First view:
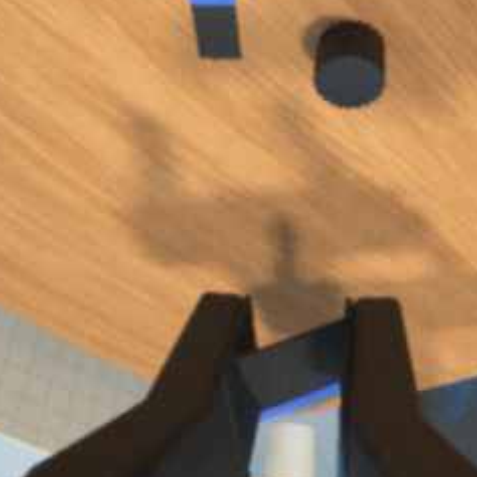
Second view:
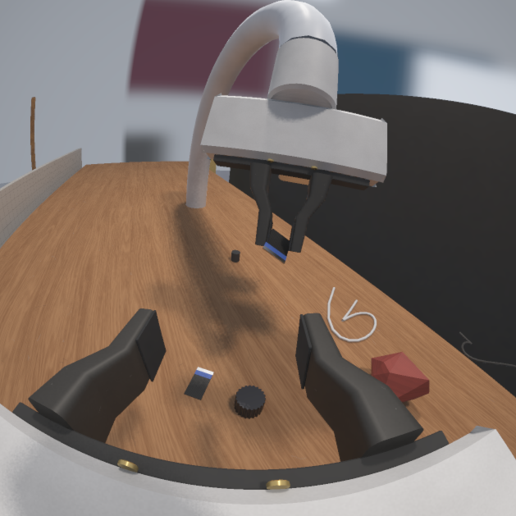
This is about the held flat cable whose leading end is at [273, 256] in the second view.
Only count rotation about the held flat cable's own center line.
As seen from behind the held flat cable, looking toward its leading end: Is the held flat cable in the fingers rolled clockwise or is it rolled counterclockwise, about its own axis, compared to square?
counterclockwise

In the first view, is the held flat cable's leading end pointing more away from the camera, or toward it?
away

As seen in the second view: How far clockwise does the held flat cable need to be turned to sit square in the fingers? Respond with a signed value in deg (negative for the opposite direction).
-27

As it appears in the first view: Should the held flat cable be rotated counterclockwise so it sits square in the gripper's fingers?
no
